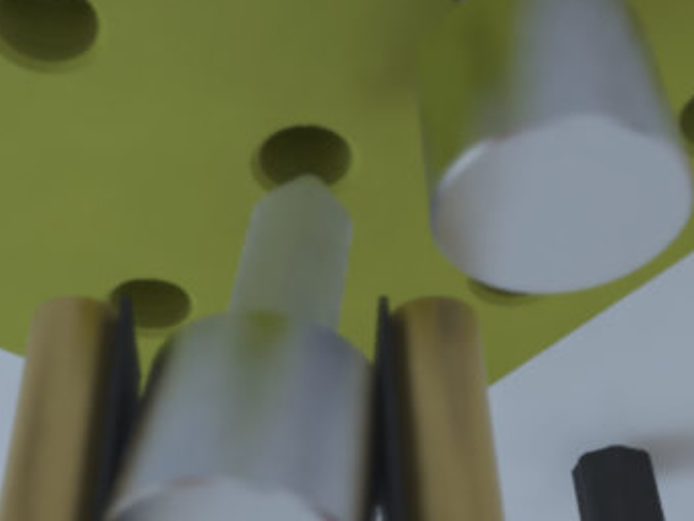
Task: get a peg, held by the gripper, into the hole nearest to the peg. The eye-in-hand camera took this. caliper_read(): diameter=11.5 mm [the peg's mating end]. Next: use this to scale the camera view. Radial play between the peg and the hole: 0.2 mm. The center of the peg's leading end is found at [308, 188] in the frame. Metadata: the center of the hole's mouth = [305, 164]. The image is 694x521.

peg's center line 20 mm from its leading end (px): [285, 305]
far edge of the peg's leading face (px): [308, 202]
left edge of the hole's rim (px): [258, 165]
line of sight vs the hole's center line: 45 degrees
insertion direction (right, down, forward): [0.00, -0.72, 0.70]
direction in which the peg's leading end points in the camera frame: [0.13, -0.60, 0.79]
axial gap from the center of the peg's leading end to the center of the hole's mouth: 9.4 mm

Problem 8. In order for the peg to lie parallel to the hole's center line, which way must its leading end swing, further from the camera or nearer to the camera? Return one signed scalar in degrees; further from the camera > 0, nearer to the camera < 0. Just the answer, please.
-9

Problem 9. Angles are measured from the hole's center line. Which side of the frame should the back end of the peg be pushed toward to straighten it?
Right

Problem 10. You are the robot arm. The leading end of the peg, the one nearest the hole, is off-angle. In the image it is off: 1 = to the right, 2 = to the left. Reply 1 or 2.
1

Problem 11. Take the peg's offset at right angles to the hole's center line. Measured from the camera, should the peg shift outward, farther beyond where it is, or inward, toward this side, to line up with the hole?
Outward

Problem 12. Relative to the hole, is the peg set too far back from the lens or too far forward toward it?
Too far forward toward the lens, 5.5 mm.
